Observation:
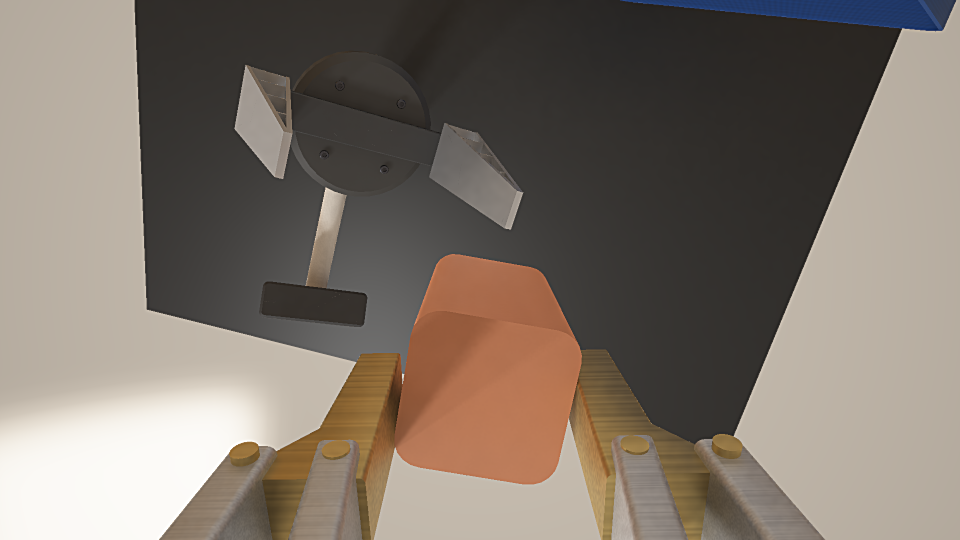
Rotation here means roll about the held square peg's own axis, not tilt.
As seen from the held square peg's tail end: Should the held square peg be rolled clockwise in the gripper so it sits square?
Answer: no

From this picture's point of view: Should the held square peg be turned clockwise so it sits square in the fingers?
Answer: no

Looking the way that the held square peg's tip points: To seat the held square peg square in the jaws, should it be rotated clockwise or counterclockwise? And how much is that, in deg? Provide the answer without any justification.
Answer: counterclockwise, 11 deg
